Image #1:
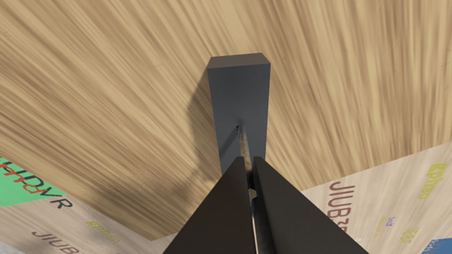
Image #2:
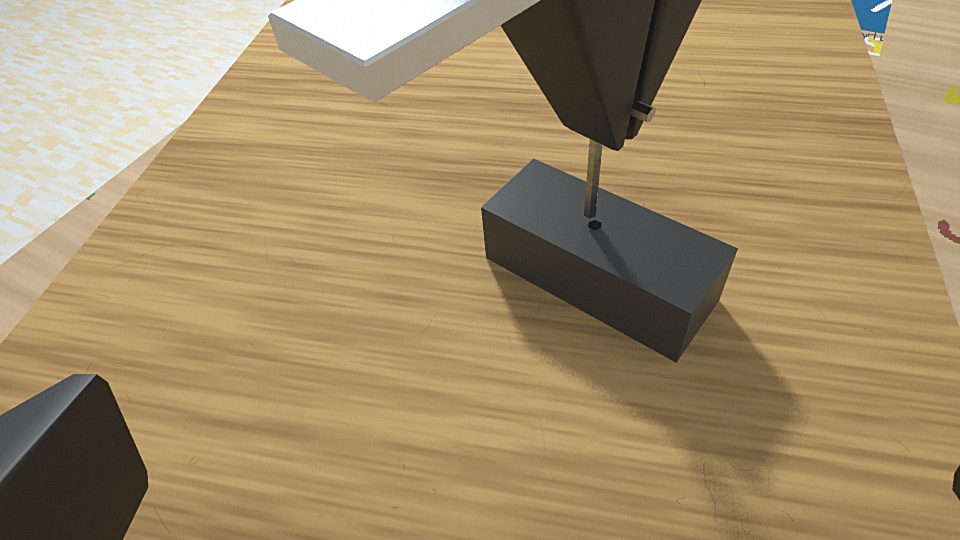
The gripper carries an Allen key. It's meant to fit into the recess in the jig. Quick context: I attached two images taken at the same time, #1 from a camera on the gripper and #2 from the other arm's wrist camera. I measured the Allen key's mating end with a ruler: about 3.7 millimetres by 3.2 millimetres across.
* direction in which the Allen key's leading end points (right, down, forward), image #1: [0.00, -0.55, 0.83]
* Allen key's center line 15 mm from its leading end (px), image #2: (593, 172)
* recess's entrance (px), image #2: (594, 225)
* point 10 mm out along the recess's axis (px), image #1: (241, 140)
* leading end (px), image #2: (589, 214)
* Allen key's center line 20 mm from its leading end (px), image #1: (245, 154)

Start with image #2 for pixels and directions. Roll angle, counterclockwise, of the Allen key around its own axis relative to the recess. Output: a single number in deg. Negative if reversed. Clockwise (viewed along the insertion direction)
-4.9
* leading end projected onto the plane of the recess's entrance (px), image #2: (589, 220)

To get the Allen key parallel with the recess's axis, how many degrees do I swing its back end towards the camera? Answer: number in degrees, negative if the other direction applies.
0.0

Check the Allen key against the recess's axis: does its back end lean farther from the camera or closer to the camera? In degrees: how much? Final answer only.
0.0°
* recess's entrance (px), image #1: (239, 127)

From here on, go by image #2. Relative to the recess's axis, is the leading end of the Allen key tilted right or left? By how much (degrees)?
0.0°
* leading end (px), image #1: (241, 126)
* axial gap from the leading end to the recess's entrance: 2.2 mm
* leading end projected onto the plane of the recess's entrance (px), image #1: (241, 124)

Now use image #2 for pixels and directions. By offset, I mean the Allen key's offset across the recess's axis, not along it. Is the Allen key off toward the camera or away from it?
away

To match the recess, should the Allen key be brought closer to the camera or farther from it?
Closer

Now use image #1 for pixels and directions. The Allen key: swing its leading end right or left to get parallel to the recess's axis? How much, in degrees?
0.0°

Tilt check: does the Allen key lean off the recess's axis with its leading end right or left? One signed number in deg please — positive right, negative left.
0.0

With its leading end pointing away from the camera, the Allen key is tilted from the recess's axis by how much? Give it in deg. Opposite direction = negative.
0.0
